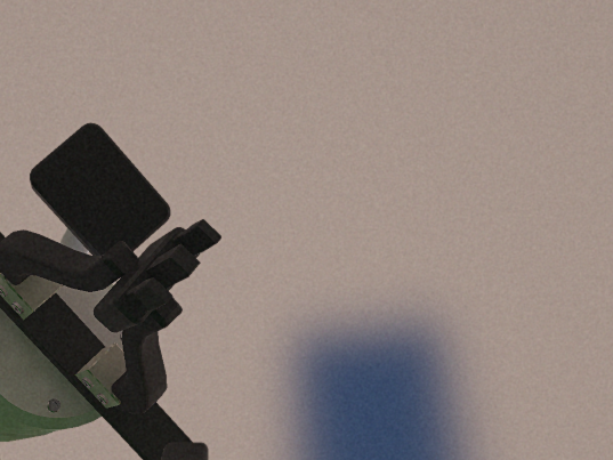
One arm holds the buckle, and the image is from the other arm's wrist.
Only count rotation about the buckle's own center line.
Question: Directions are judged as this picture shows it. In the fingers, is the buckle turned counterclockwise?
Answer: Yes
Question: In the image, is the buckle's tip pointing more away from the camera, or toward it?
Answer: Toward
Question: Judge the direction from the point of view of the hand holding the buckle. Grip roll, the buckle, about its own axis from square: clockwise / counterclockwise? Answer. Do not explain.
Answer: Clockwise
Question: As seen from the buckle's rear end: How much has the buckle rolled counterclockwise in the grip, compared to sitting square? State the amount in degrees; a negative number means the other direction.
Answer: -7
